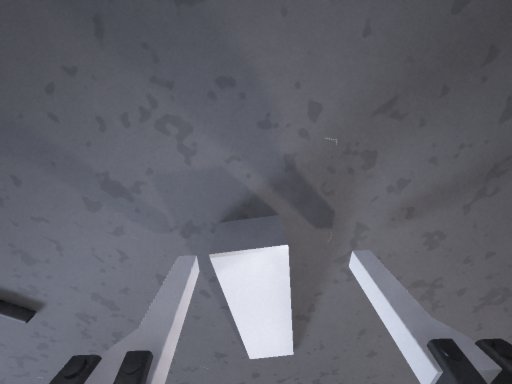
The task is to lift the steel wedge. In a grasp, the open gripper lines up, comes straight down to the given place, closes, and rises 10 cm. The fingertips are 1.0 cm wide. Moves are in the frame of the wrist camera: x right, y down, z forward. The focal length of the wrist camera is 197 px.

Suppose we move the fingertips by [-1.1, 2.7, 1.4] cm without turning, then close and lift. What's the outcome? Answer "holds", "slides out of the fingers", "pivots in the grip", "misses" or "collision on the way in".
holds
